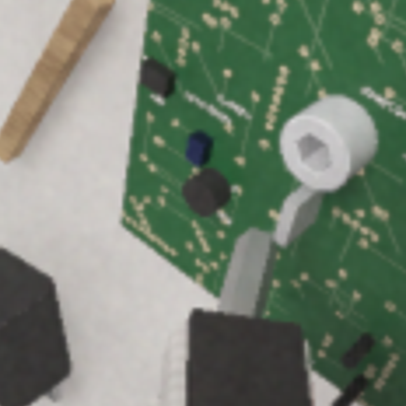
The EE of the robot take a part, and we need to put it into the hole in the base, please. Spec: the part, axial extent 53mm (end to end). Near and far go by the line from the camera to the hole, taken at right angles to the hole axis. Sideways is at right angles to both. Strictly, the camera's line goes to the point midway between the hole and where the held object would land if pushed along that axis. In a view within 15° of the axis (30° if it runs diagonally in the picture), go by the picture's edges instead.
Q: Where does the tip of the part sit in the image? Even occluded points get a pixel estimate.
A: [258, 243]
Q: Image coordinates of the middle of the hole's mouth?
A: [313, 154]
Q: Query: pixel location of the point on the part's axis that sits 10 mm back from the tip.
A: [245, 289]
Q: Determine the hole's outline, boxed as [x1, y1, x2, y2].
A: [296, 136, 330, 173]
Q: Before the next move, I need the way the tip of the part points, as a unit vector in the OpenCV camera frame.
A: [0.19, -0.54, 0.82]
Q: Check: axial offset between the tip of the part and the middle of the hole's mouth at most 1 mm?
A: No
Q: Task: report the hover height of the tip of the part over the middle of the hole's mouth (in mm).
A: 11.6
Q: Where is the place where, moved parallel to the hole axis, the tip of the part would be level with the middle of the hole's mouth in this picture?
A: [304, 205]
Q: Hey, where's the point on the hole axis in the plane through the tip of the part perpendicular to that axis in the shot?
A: [264, 191]
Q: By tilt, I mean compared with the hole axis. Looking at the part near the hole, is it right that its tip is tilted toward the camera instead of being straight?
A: No
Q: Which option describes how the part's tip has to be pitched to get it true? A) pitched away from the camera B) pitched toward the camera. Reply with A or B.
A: B
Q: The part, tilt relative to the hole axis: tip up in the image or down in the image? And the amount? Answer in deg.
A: 21 degrees up
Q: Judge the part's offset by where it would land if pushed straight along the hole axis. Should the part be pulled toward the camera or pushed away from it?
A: pulled
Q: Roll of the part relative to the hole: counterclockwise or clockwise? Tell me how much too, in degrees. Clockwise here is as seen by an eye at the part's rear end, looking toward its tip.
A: 0 degrees
